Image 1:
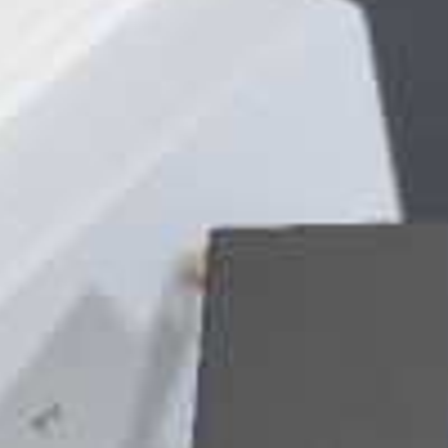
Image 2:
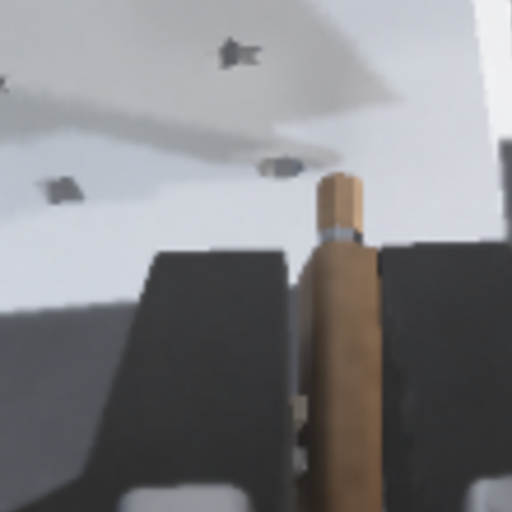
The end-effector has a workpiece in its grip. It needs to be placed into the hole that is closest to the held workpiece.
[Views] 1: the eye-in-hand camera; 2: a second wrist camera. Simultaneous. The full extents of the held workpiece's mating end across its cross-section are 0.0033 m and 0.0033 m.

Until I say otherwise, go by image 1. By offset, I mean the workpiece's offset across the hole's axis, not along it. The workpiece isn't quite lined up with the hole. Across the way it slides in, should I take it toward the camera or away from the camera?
away
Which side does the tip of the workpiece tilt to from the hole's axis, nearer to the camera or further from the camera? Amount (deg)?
Hard to tell from this view: probably between 27° nearer and 2° further. I'd look again from closer, or from another side.
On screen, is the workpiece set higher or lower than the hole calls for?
higher
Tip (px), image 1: (200, 260)
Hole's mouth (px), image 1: (197, 287)
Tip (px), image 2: (340, 181)
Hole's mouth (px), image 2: (280, 168)
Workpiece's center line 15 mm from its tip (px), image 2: (338, 366)
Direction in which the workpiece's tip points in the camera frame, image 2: [0.02, -0.95, 0.31]
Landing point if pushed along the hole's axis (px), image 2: (339, 164)
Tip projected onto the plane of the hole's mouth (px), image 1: (189, 252)
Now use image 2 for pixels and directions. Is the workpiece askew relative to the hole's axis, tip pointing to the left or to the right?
Right
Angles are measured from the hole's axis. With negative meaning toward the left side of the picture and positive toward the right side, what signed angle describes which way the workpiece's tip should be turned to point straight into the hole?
-3°
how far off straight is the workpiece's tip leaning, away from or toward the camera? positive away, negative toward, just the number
-2°
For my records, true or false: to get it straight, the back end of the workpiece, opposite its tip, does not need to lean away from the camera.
True
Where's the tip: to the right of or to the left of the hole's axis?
Right
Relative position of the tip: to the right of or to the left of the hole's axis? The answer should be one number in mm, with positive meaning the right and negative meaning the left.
4.6
